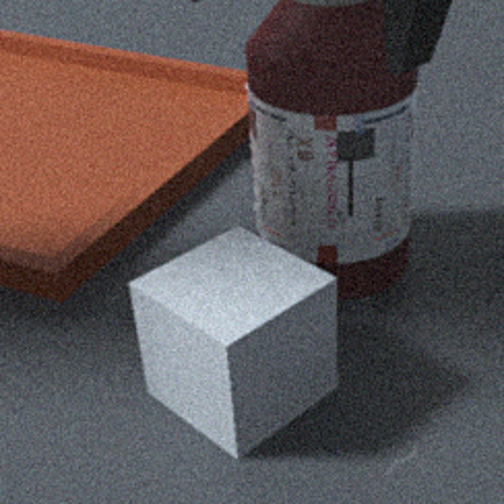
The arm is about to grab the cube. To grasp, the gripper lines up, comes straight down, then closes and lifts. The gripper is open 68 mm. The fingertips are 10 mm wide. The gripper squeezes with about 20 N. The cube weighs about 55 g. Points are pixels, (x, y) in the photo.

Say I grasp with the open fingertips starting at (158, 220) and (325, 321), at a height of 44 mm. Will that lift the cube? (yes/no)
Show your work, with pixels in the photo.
Way in: clear.
Between the pads: nothing. They close 4 mm short of it.
Answer: no
